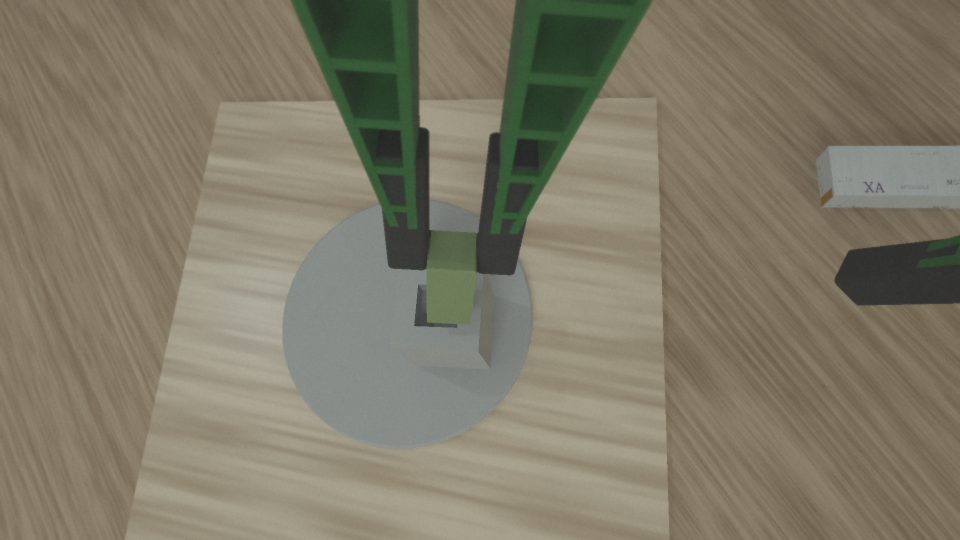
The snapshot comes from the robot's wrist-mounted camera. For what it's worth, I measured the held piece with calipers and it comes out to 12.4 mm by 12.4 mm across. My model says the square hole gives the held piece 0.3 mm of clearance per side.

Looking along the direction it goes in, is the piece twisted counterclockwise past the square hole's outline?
Yes.
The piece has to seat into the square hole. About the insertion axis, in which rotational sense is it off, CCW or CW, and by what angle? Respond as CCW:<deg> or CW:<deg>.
CCW:3
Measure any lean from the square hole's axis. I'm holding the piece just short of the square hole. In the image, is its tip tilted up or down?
Down
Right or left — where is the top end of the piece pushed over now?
It is pushed over to the right.
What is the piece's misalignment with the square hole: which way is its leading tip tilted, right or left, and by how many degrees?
Left, 10 degrees
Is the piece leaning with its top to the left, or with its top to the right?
Top to the right
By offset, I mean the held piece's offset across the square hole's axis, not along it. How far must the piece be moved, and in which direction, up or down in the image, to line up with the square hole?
1.3 mm up
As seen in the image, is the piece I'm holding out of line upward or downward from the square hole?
downward
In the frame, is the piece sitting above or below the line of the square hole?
Below
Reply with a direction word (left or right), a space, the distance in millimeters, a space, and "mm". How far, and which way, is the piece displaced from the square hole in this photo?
right 4.6 mm
